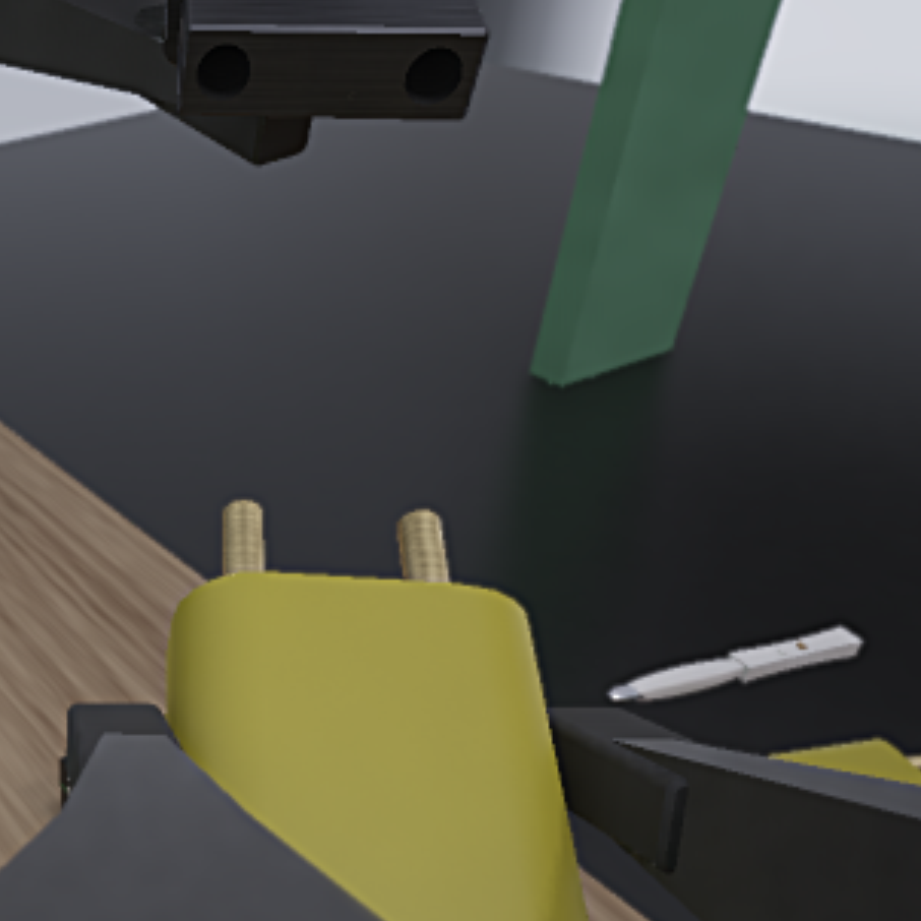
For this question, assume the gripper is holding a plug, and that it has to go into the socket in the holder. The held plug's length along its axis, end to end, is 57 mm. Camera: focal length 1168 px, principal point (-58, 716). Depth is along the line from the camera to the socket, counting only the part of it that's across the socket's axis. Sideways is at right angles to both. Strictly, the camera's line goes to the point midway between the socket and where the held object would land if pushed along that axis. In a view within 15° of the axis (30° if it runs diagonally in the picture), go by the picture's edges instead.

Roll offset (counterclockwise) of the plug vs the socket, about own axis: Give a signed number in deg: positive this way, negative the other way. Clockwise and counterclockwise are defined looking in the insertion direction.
0
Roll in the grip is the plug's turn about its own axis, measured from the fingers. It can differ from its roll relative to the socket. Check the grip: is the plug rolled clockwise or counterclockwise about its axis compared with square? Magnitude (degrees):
1° counterclockwise
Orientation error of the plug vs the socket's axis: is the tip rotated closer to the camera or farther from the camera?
closer
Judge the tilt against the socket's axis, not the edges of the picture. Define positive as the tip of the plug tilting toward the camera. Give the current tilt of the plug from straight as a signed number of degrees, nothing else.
6
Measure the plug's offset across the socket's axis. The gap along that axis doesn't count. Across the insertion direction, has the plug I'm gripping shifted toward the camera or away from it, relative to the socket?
It has shifted away from the camera.
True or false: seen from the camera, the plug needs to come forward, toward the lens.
True
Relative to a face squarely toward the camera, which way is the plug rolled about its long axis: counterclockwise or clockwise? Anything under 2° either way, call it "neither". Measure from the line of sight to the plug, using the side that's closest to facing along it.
clockwise
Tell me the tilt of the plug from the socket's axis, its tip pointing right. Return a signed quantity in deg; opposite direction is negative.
+1
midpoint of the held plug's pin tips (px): (329, 516)
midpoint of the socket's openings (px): (327, 74)
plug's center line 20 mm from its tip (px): (341, 658)
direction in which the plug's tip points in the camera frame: [0.13, -0.81, 0.57]
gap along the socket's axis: 13.5 mm
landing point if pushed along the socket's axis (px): (320, 443)
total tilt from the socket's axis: 6°
